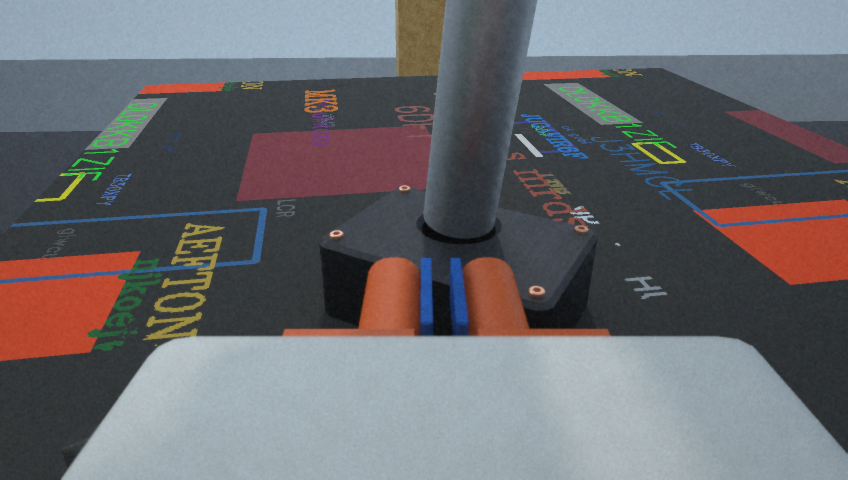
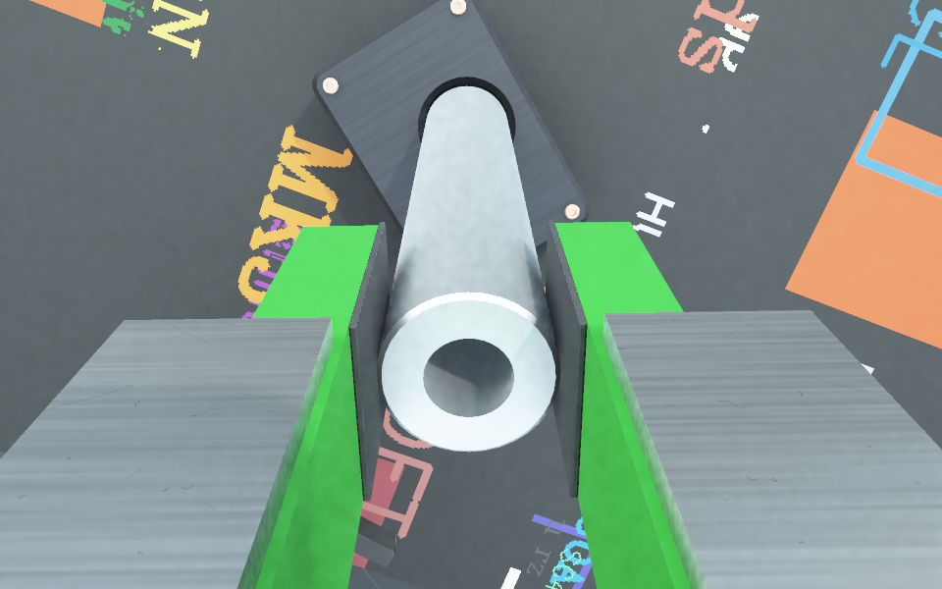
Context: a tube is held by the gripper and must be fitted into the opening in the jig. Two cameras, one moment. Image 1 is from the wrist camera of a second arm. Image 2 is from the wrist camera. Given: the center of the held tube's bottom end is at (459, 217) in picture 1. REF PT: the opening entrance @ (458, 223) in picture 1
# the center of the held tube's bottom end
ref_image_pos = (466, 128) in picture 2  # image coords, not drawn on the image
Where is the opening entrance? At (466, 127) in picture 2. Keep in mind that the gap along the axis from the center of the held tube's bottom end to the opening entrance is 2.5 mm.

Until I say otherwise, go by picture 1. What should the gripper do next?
Swing the tube's rear end 5° to the left and 8° away from the viewer, pivoting on its tip. Then guide it straight in.
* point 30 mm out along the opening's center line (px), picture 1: (461, 137)
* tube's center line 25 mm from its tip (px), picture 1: (469, 150)
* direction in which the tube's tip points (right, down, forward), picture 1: [-0.09, 0.80, 0.59]
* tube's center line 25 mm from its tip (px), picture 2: (467, 150)
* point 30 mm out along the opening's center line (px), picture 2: (467, 134)
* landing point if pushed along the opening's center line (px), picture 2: (466, 127)
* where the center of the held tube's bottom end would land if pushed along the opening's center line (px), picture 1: (458, 224)
